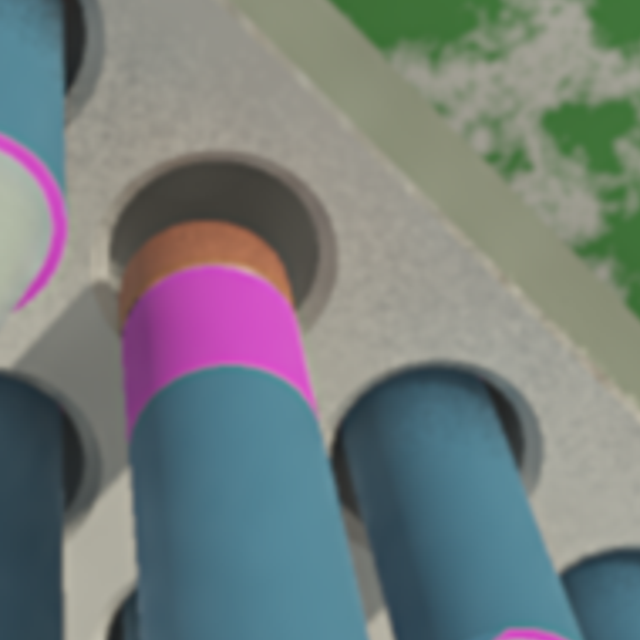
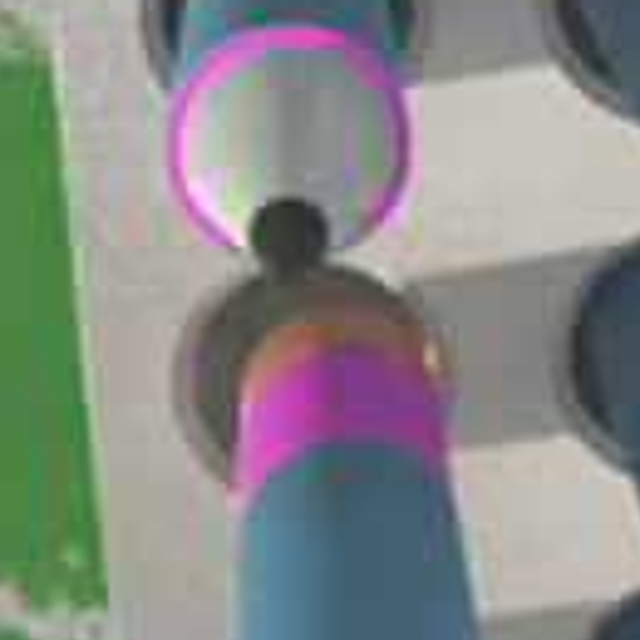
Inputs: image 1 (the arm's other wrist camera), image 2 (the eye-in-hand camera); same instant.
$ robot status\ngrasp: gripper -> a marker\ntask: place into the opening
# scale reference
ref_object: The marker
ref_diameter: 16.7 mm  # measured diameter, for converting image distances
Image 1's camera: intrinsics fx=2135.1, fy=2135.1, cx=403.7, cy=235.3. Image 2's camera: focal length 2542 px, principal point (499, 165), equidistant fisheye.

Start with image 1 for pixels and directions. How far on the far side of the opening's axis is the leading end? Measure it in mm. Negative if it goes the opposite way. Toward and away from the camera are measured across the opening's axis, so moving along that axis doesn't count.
1.4

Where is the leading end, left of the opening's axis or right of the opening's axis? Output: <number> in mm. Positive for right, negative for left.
-1.7
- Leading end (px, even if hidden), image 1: (203, 294)
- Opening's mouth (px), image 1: (215, 264)
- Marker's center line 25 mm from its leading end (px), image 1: (221, 421)
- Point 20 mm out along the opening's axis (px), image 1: (231, 359)
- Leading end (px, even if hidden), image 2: (338, 395)
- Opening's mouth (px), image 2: (313, 384)
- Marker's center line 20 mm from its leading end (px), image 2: (345, 487)
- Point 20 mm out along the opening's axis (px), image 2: (316, 474)
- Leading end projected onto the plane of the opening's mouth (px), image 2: (337, 381)
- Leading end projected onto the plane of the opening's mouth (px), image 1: (200, 279)
